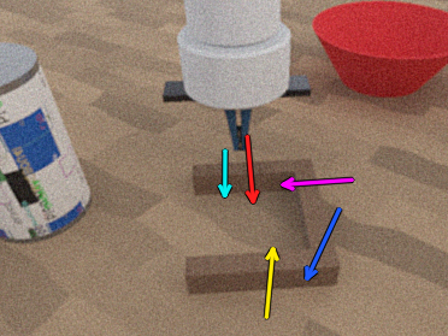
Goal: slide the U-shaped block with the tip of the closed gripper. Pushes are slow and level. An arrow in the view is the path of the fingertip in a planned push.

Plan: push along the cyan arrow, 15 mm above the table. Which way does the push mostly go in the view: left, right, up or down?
down

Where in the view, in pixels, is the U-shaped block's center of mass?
(273, 217)

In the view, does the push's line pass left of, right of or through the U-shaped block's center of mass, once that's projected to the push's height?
Left of it

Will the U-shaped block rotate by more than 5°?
Yes.
